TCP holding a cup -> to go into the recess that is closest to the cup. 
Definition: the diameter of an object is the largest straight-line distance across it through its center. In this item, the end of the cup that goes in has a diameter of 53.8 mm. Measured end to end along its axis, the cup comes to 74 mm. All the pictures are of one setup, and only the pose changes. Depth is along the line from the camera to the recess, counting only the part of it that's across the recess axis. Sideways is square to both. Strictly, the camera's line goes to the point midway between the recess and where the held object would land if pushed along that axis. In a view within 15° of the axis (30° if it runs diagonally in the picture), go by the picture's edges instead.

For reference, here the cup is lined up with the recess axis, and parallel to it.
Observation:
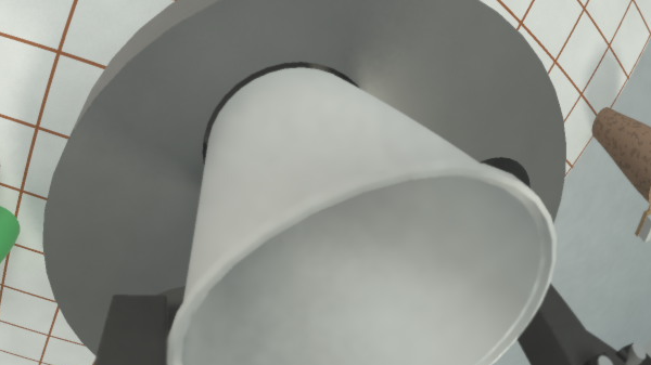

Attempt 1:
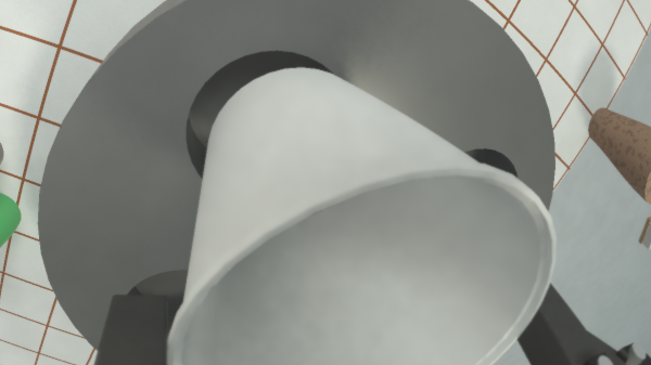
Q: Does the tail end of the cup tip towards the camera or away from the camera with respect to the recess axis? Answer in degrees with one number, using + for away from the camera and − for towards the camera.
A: 3
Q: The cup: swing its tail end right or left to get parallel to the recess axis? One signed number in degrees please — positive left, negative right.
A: 1
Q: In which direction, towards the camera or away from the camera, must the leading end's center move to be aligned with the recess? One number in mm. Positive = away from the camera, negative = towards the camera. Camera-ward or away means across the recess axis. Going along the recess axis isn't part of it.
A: -2.9
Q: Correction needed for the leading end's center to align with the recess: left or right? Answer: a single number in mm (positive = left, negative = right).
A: 4.3
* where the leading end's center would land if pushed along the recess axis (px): [288, 137]

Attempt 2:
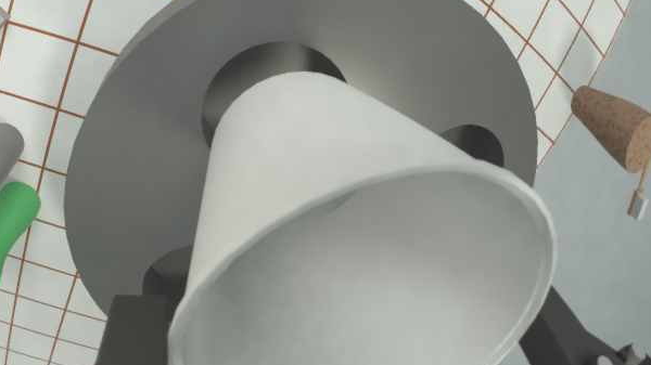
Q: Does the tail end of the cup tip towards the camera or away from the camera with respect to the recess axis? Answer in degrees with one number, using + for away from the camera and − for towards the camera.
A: 0
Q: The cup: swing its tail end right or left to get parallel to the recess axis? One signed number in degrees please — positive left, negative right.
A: 0
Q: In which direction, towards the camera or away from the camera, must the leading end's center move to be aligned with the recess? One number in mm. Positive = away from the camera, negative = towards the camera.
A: -1.1
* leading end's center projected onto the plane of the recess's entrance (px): [279, 119]

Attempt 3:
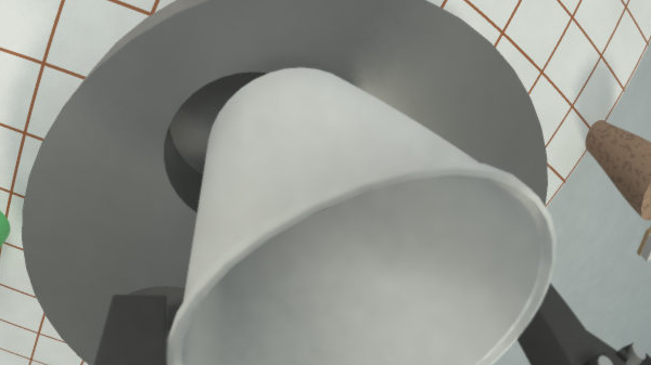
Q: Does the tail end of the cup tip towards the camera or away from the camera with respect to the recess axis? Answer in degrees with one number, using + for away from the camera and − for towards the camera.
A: 3
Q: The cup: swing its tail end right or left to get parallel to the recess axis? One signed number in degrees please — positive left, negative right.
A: 2
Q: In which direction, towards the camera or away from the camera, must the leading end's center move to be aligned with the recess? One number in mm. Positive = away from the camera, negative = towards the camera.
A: 0.3
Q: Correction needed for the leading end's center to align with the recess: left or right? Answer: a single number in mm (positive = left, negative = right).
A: 13.4
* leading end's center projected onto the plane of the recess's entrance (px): [290, 143]

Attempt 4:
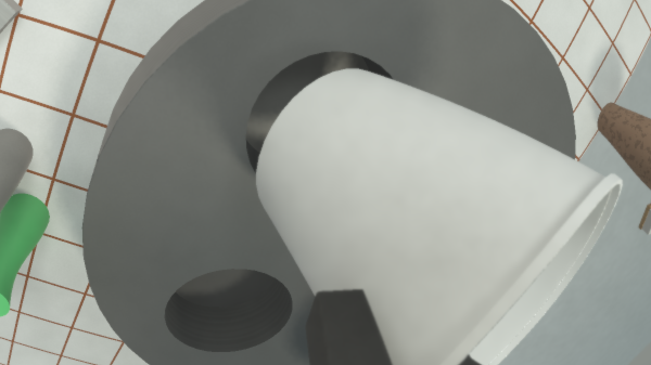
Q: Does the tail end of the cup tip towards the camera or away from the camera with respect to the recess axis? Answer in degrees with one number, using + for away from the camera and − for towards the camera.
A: 16
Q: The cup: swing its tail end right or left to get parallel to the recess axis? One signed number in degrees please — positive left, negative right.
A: 14
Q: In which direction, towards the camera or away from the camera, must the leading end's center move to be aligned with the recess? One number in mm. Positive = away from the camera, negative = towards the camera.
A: 2.3
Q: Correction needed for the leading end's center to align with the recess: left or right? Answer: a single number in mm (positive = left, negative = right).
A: -2.7
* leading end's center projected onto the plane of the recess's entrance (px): [320, 134]

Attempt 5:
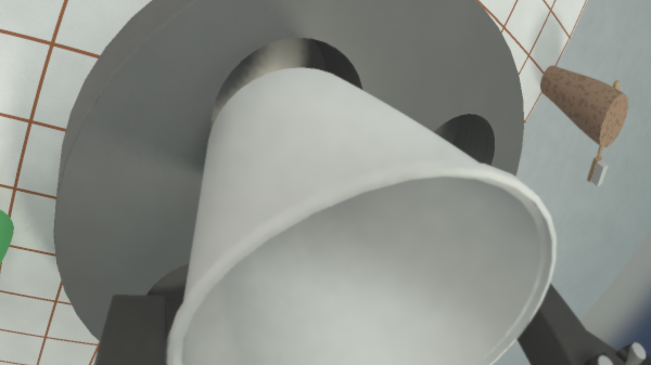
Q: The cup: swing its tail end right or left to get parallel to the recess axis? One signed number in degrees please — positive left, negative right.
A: -7
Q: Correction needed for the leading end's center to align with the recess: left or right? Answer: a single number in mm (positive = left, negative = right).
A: -6.5
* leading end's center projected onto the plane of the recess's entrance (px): [276, 129]
